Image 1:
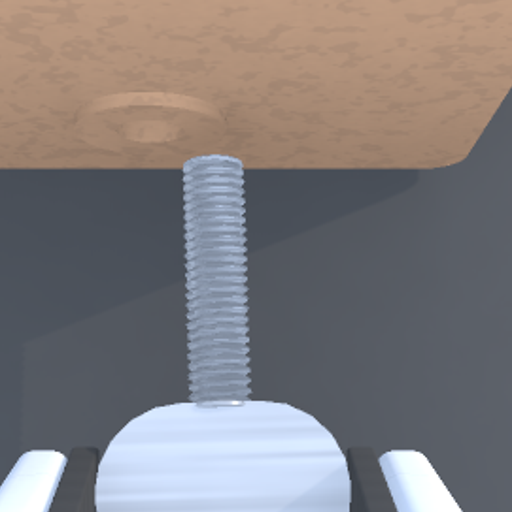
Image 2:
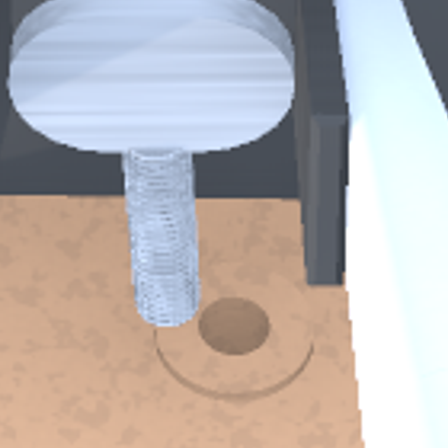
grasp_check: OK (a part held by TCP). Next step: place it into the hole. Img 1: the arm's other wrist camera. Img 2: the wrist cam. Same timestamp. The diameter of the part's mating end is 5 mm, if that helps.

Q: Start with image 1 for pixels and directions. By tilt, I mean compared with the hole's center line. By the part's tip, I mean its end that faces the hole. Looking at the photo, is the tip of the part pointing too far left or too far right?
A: It's pointing too far left.
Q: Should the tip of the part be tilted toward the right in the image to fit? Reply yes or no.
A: yes
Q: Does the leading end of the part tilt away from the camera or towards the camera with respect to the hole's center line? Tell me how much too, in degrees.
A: Away, 0.8 deg
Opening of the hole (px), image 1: (150, 131)
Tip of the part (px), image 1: (213, 163)
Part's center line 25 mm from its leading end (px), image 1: (222, 479)
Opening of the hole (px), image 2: (234, 325)
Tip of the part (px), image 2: (167, 301)
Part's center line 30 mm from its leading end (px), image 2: (148, 29)
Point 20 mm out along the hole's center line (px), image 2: (237, 154)
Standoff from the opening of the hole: 2.7 mm
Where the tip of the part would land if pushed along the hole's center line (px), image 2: (168, 322)
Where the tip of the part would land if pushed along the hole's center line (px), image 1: (213, 132)
